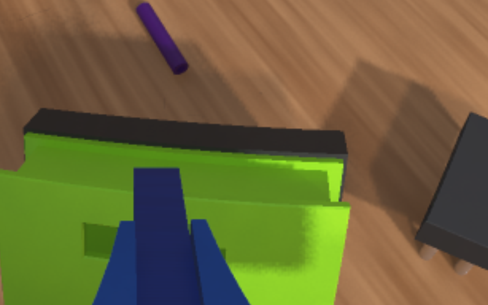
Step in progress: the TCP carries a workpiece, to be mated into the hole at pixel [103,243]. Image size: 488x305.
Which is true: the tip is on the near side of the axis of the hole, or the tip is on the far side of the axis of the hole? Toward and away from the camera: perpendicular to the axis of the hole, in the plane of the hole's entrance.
near side
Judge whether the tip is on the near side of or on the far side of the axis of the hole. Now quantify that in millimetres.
26 mm to the near side
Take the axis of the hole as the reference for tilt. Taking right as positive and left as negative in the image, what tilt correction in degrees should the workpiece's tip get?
12.0°
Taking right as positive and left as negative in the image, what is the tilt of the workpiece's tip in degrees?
-12.0°
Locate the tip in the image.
(156, 186)
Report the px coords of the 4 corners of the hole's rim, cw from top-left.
(83, 224), (123, 229), (123, 262), (83, 256)
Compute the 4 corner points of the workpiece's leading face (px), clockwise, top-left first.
(133, 167), (178, 166), (177, 204), (133, 205)
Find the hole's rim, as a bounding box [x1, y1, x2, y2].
[83, 224, 123, 262]
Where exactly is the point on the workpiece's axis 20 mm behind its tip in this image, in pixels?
(161, 247)
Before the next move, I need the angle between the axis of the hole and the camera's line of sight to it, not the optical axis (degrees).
36.8
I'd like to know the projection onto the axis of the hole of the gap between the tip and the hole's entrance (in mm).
12
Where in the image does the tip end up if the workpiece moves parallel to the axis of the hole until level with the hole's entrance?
(166, 157)
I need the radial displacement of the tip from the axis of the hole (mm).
26
